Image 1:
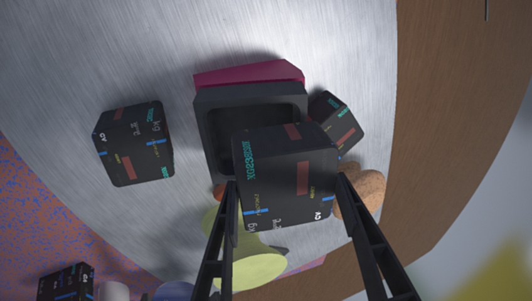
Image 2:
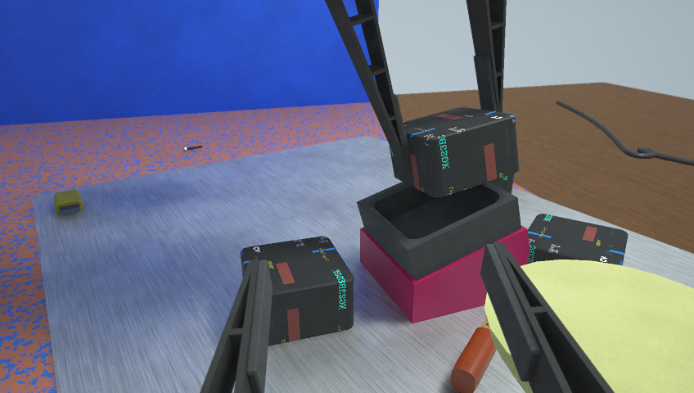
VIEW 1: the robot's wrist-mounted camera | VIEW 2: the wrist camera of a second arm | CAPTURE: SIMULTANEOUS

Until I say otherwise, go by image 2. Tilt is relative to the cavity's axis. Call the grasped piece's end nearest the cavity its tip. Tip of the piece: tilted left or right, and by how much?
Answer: Left by 4°

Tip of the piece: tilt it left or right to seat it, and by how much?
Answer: Right by 4°

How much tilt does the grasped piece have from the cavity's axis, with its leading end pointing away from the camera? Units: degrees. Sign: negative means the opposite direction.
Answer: -9

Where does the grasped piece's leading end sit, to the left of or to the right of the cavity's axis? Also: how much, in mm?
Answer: 14.9 mm right

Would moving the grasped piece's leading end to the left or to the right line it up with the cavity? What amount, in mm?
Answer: 14.9 mm left
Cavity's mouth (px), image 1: x=254, y=144
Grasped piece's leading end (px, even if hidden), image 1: x=277, y=162
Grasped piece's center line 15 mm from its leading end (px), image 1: x=283, y=177
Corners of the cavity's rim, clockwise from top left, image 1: x=204, y=110, x=297, y=104, x=295, y=172, x=219, y=178
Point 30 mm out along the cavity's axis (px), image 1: x=254, y=178
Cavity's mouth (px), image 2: x=430, y=199
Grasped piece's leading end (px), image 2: x=453, y=174
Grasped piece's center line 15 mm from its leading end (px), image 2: x=450, y=148
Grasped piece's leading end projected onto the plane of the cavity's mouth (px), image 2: x=457, y=193
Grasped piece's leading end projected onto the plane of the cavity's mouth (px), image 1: x=276, y=150

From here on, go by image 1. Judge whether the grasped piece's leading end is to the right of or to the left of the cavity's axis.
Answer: Right
